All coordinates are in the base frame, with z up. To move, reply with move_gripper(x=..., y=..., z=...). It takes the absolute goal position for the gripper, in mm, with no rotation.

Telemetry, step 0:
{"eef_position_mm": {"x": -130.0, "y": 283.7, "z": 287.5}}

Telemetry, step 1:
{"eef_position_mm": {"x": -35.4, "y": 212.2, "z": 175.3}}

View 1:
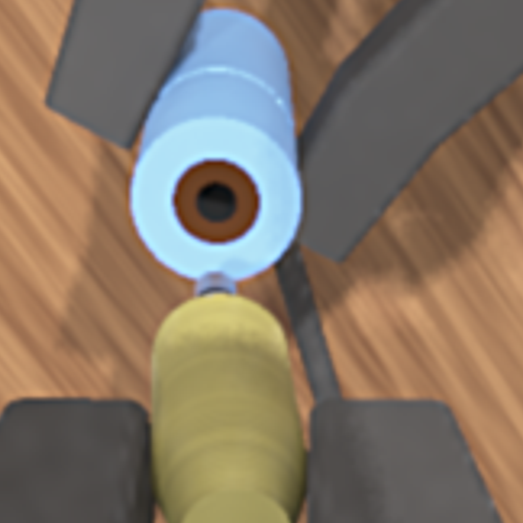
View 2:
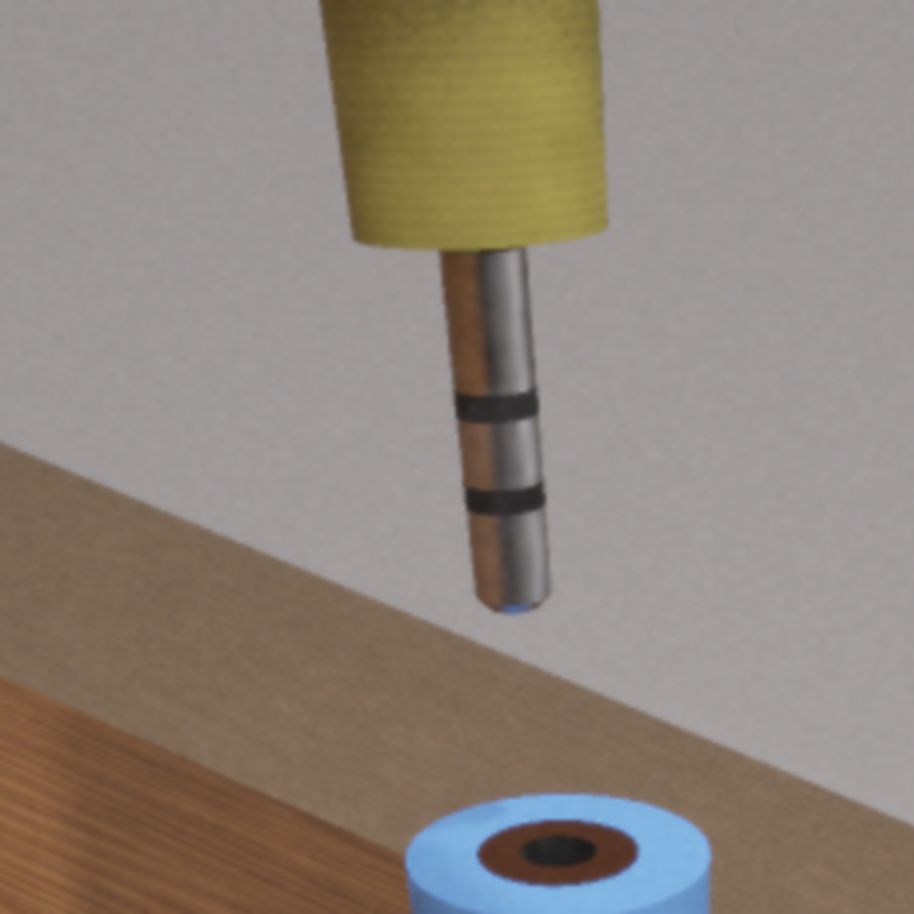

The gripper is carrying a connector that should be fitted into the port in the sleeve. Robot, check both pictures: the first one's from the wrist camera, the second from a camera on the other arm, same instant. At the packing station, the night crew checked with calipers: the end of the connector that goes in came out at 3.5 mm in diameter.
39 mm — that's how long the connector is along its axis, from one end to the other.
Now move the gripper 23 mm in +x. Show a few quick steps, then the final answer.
Now at {"x": -35.4, "y": 212.2, "z": 175.3}
Move by {"x": 23.0, "y": 0.0, "z": 0.0}
x: -35.4 + 23.0 = -12.4
y: 212.2 + 0.0 = 212.2
z: 175.3 + 0.0 = 175.3
=> move_gripper(x=-12.4, y=212.2, z=175.3)
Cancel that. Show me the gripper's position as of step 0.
{"x": -130.0, "y": 283.7, "z": 287.5}
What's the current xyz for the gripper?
{"x": -35.4, "y": 212.2, "z": 175.3}
